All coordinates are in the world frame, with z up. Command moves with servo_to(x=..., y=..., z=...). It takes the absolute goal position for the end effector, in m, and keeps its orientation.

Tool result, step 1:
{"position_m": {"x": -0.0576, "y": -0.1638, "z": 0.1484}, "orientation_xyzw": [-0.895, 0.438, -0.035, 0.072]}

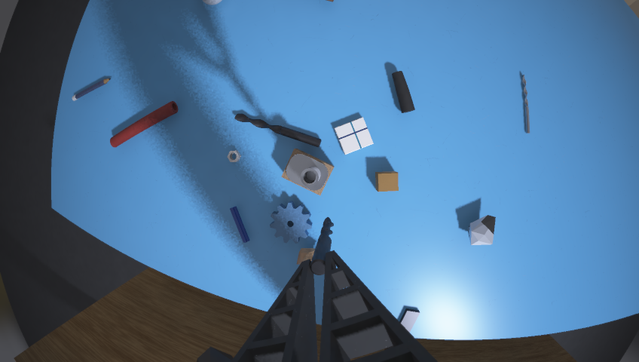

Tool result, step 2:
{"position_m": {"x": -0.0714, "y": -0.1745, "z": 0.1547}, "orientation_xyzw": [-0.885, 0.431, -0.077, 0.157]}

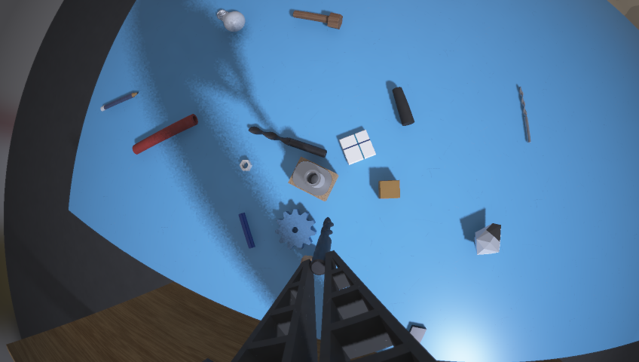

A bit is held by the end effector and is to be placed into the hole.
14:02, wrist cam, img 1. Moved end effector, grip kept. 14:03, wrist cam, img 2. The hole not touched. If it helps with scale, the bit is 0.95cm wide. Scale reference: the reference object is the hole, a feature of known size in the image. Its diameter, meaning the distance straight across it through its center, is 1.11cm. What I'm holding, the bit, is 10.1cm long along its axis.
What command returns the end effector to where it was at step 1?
servo_to(x=-0.0576, y=-0.1638, z=0.1484)
